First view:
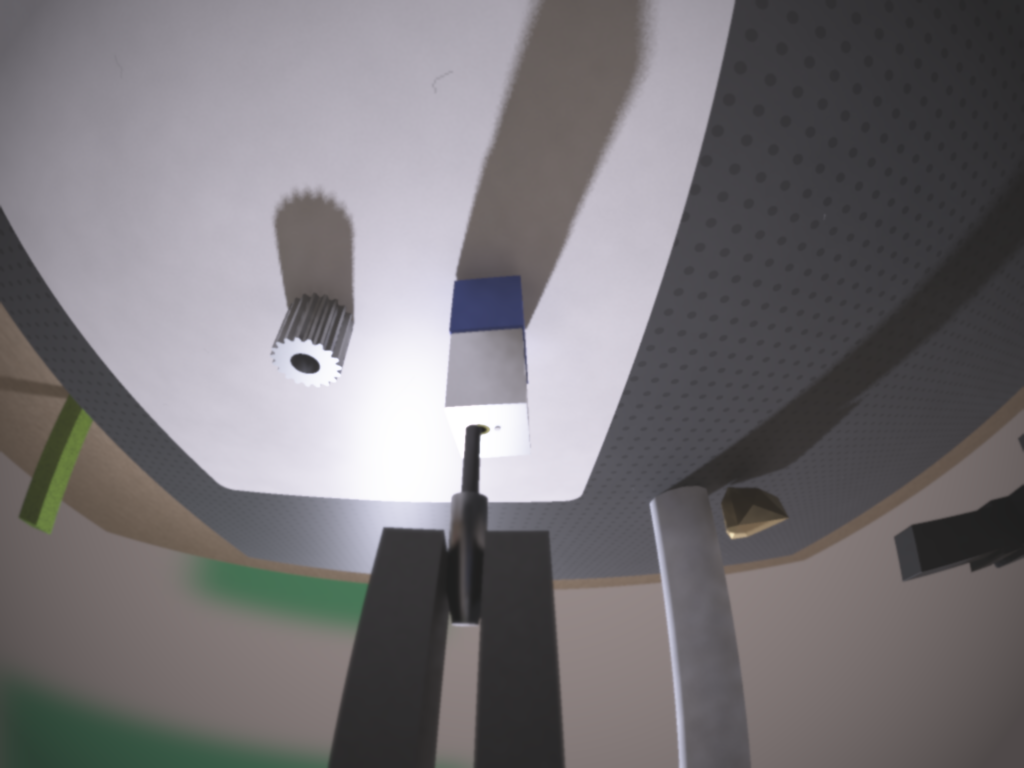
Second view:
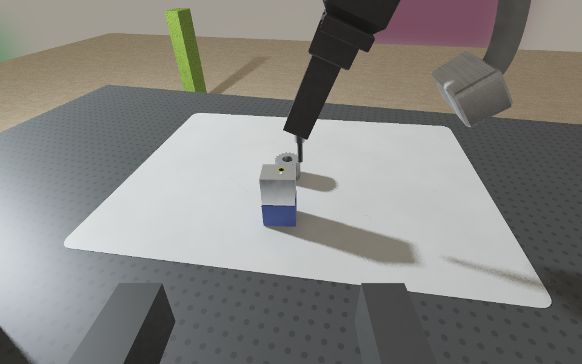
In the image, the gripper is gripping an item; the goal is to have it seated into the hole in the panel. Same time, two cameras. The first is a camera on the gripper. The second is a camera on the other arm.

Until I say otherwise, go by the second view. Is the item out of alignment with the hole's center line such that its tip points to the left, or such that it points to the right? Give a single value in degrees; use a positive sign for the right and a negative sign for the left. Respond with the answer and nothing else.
+2
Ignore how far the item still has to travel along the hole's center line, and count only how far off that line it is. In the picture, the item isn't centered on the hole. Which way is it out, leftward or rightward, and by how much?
Rightward, 15 mm
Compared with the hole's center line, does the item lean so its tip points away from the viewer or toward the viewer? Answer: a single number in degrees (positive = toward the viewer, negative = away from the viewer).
+2
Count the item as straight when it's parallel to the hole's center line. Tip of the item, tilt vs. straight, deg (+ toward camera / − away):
2°
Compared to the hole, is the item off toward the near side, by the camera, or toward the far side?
Toward the near side, 2 mm.
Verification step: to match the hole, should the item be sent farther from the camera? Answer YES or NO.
YES
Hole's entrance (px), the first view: (479, 429)
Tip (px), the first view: (473, 426)
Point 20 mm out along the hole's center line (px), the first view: (478, 496)
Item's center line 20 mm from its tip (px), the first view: (469, 507)
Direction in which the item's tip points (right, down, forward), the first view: [0.00, -0.81, 0.58]
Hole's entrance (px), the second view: (281, 169)
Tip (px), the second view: (300, 161)
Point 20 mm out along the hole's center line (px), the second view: (280, 148)
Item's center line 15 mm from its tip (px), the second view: (299, 144)
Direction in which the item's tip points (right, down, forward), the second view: [0.04, 0.81, 0.59]
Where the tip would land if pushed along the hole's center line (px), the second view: (300, 170)
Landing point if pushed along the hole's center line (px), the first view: (474, 396)
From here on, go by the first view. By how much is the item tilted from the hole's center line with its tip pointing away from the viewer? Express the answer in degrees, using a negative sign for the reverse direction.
-2
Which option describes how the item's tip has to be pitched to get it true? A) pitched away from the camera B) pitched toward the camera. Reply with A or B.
A
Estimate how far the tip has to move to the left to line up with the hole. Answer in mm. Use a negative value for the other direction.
-2
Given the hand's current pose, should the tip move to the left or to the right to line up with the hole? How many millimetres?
2 mm right
